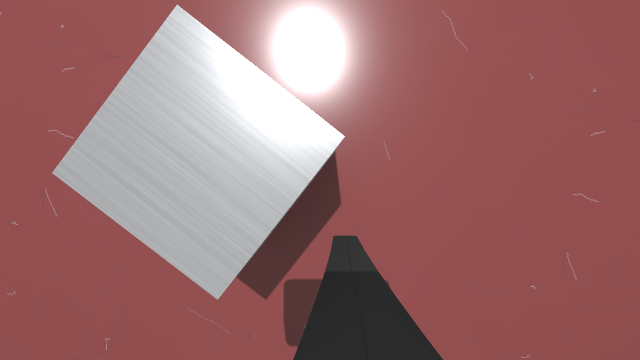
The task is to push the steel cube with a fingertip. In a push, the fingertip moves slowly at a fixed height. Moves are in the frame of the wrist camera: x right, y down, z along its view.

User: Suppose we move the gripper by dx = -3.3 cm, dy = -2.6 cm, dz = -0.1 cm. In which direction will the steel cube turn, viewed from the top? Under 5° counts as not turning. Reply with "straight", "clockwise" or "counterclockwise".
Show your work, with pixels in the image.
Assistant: The push goes from (344, 238) to (280, 188).
In the image, it goes mostly left.
The center of mass is at (231, 158). Projected to the push's height, it's at (246, 160).
The push's line passes through the center of mass.
Pushing left, through the center of mass, slides it with almost no turn.
Answer: straight
